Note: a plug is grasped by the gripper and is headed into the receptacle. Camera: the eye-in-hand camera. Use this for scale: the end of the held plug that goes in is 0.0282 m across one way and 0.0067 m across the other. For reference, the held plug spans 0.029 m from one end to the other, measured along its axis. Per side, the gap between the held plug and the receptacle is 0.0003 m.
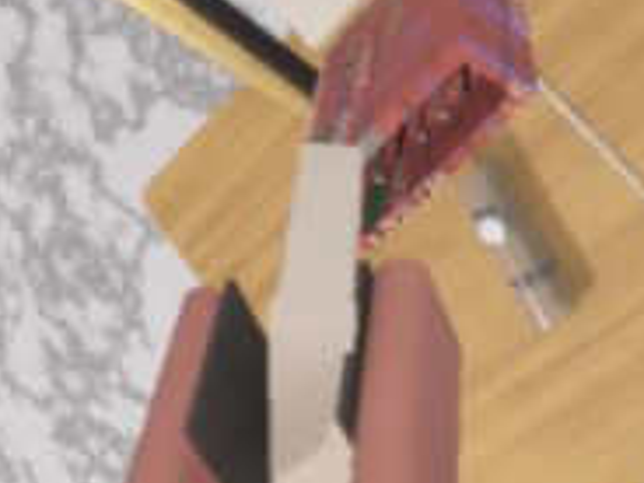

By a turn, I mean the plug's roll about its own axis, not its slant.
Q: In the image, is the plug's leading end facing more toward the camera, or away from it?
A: away

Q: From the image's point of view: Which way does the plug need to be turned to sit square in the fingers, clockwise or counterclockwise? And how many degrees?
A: 21° counterclockwise

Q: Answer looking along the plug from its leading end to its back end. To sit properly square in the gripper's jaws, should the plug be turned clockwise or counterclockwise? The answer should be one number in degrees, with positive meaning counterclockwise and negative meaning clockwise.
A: -21
